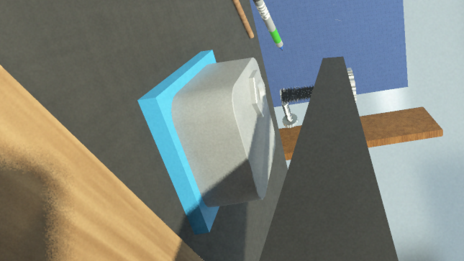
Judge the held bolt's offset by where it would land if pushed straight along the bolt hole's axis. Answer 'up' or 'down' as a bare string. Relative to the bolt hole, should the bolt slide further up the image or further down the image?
up
